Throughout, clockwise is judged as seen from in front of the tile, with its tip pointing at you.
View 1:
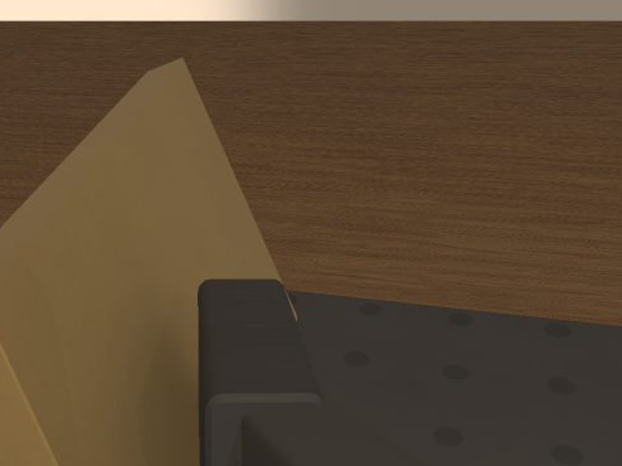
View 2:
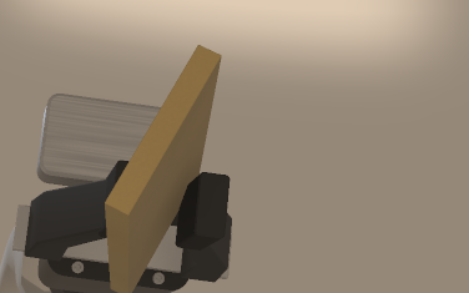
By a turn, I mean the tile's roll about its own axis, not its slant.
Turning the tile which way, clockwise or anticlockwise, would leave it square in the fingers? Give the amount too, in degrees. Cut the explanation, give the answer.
24 degrees anticlockwise

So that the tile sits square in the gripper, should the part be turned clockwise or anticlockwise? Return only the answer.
Anticlockwise
